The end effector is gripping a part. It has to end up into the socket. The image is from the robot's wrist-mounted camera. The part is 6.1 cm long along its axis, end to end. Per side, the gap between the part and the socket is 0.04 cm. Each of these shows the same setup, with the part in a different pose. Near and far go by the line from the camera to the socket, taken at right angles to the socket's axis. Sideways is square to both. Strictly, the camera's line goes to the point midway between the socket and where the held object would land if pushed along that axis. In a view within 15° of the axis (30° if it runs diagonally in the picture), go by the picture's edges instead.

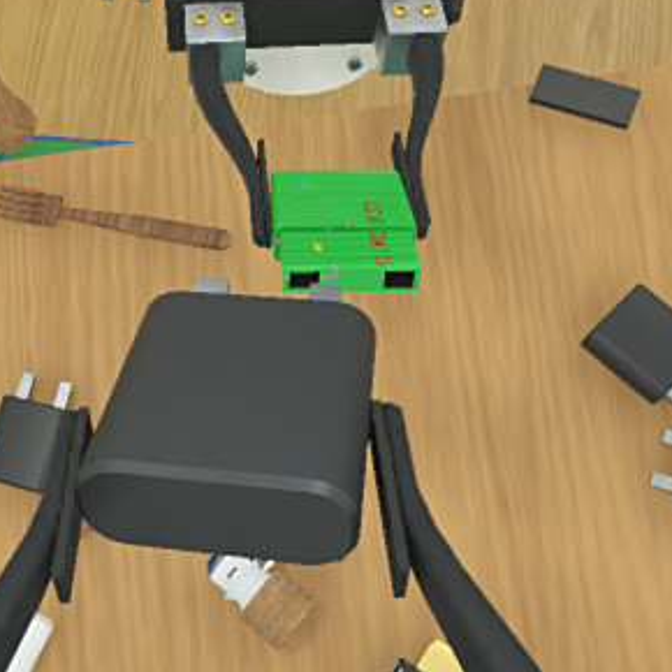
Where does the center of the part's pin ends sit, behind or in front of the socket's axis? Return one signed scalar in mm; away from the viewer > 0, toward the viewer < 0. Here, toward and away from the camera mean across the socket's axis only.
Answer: -20.9
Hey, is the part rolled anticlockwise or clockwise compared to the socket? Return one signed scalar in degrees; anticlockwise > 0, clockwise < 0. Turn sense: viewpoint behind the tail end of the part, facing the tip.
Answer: 2
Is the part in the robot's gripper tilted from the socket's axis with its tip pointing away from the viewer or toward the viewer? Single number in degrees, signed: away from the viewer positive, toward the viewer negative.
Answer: 2
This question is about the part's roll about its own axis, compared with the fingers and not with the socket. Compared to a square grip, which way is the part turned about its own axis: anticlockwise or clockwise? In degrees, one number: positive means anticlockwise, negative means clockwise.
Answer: 0
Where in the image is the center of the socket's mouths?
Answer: (351, 280)
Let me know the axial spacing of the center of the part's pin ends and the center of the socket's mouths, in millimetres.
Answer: 30.2

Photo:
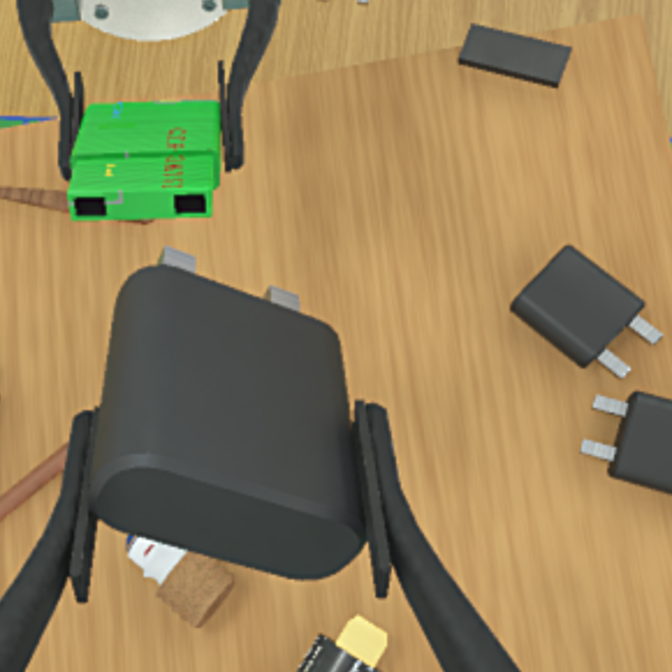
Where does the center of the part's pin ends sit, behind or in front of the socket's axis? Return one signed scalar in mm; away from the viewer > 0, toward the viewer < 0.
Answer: -2.8
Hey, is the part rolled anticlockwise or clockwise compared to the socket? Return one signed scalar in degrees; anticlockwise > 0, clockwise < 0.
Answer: -27
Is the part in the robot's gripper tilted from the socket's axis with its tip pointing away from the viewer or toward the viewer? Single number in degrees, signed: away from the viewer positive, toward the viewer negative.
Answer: -4
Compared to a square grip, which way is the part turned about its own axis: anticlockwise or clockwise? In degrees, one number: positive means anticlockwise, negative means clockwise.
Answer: -27
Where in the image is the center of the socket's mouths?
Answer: (140, 205)
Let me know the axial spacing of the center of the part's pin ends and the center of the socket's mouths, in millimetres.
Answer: 30.0

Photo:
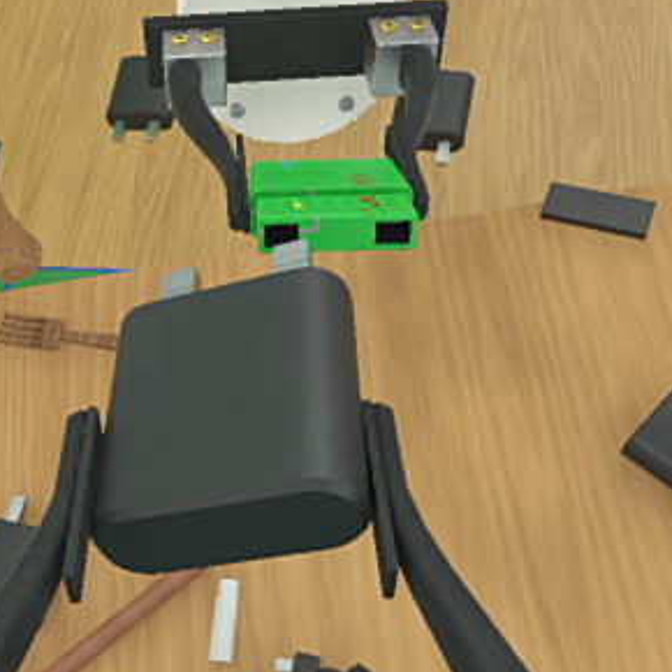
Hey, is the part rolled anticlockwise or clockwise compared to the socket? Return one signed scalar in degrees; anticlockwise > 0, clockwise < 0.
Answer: 16
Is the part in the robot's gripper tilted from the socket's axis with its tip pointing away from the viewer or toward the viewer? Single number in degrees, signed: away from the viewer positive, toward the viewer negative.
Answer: -22
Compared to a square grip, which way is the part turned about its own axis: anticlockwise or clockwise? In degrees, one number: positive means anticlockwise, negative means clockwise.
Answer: 17
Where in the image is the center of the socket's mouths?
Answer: (337, 234)
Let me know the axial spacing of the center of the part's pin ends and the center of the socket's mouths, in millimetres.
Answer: 10.3

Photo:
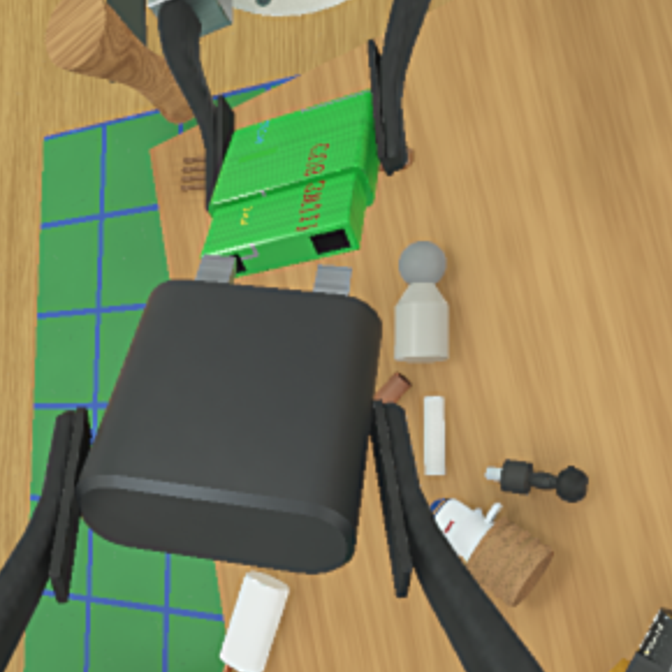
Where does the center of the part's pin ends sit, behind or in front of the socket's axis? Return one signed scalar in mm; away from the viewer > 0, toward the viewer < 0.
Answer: -2.1
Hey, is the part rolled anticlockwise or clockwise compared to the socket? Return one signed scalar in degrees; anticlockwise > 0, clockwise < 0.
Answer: -22
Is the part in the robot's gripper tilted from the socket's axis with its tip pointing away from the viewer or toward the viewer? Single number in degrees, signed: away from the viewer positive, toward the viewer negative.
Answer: 0
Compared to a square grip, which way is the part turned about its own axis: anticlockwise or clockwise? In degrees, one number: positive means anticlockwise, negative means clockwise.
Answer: 0
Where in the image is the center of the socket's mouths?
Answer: (277, 254)
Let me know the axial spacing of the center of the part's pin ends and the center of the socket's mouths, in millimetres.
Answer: 6.3

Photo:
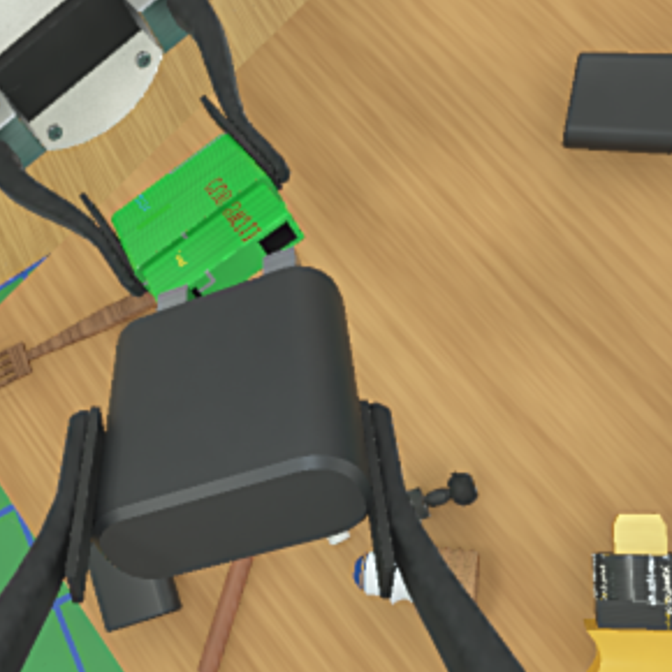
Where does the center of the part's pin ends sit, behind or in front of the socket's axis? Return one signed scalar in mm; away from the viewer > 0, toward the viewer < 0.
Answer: -2.3
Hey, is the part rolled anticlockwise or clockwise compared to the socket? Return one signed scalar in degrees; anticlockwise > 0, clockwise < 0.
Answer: -7
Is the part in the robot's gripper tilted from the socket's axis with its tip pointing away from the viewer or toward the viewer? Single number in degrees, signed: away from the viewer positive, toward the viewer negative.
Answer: 0
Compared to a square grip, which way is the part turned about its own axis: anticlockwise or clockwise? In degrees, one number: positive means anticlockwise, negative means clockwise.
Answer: 21
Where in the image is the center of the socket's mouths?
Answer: (232, 272)
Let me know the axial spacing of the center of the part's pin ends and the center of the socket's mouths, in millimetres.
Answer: 4.5

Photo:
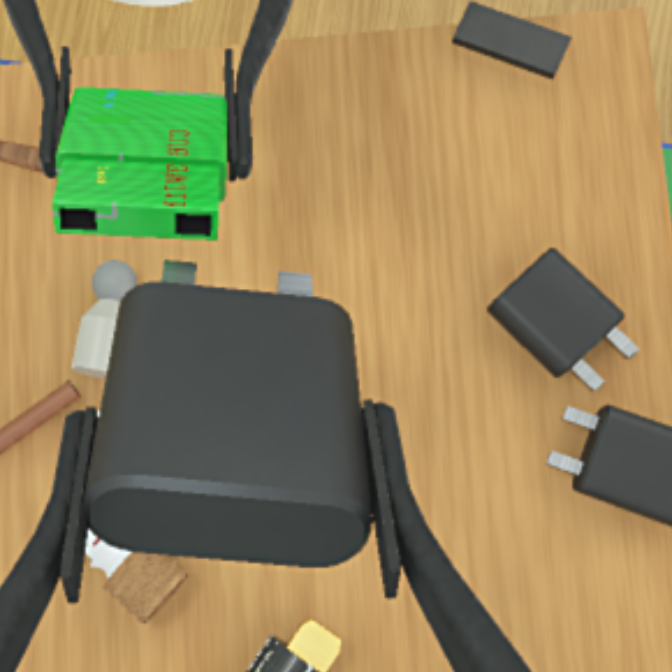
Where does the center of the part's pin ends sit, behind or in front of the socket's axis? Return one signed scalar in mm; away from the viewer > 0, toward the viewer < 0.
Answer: 6.7
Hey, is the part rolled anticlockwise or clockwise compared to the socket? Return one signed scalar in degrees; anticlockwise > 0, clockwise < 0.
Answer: -2
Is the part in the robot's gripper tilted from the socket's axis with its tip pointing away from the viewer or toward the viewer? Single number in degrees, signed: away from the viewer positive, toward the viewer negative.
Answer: -1
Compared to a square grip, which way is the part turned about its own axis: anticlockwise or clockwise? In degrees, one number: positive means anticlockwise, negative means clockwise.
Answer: -8
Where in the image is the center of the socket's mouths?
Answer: (135, 222)
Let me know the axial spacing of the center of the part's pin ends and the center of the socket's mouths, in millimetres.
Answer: 5.4

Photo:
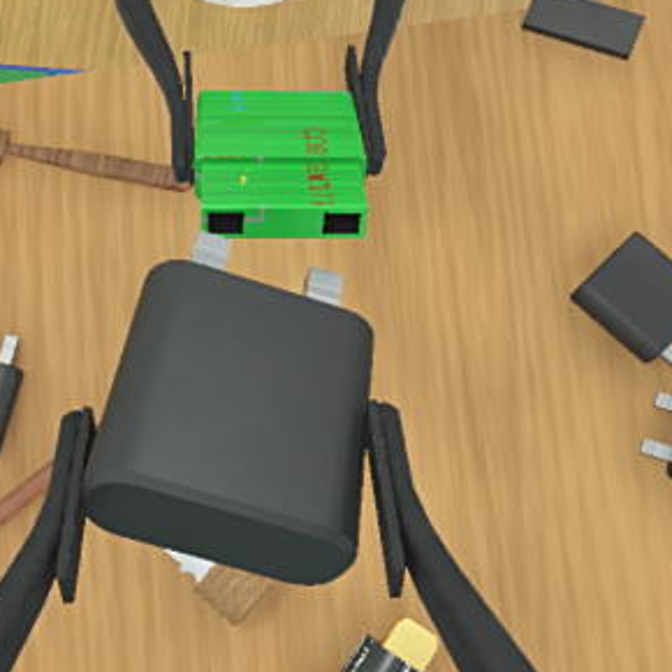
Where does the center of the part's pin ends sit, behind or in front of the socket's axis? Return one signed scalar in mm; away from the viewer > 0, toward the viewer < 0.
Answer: 4.0
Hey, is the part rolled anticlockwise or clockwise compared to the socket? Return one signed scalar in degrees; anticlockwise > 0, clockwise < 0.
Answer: -15
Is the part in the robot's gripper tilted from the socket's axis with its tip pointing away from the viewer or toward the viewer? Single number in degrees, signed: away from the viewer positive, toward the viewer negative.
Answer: -6
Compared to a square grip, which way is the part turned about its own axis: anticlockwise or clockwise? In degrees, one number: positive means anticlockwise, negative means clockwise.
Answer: -17
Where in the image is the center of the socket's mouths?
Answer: (283, 223)
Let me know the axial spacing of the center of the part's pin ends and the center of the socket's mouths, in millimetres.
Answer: 5.3

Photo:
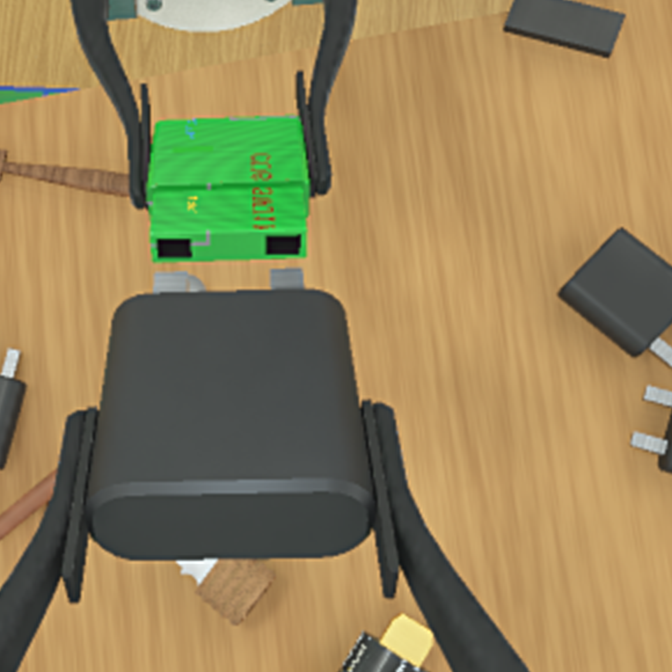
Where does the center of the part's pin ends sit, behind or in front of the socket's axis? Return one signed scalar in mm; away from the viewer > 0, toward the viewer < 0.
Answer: 0.0
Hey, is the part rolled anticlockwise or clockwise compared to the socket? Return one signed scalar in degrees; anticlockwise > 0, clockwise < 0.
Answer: 0
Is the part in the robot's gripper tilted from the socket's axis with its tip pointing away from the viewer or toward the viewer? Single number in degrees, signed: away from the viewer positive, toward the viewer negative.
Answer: 0
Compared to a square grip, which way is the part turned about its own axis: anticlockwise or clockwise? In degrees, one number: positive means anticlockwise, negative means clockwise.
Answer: 0
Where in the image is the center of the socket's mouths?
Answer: (228, 246)
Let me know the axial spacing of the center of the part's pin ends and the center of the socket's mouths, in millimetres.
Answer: 10.3
